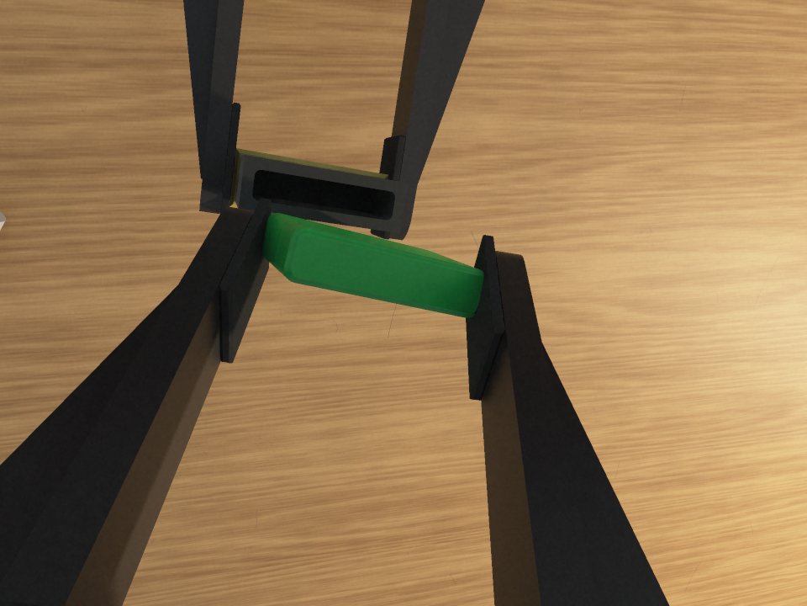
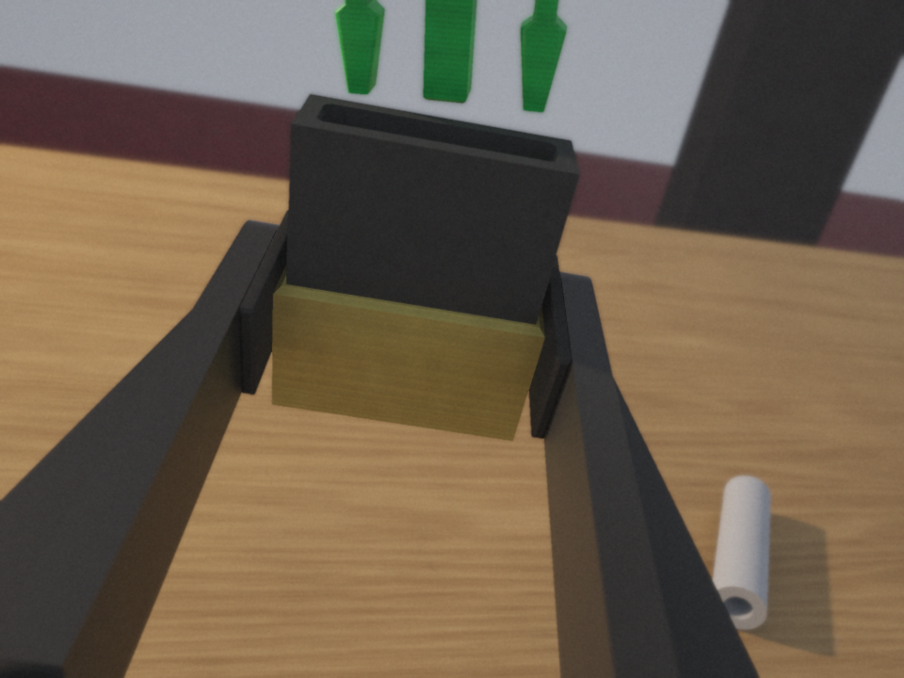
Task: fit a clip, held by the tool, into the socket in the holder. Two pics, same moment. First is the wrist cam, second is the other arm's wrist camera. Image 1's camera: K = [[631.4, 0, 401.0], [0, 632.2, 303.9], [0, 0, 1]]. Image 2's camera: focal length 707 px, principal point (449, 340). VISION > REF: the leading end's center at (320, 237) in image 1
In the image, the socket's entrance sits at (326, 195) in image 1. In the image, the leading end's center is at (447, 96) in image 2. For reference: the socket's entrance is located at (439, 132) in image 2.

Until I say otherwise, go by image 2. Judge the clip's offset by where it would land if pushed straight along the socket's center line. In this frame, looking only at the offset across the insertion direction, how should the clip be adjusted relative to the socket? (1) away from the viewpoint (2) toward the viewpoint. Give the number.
2
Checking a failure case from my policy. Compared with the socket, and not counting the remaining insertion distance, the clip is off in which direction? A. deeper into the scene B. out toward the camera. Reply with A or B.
A
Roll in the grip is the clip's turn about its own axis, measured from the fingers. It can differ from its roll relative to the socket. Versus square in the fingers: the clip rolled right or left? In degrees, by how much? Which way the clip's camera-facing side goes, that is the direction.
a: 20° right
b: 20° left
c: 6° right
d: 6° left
d
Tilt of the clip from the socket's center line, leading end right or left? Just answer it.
right
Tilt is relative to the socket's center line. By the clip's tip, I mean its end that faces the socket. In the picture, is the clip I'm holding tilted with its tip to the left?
No
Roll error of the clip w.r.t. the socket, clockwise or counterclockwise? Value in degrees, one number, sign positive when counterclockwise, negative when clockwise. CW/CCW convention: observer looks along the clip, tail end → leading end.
-6
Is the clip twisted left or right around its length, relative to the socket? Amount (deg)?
left, 6°
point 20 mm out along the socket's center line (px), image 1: (342, 201)
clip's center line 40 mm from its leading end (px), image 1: (382, 270)
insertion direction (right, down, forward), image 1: [-0.27, -0.22, 0.94]
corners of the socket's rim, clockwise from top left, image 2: (324, 102), (555, 143), (559, 163), (314, 120)
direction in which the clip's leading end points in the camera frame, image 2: [-0.05, 0.80, 0.60]
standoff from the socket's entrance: 2 mm
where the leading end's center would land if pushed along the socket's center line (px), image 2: (445, 108)
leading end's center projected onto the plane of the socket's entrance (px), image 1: (319, 236)
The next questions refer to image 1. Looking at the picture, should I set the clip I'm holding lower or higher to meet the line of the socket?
higher
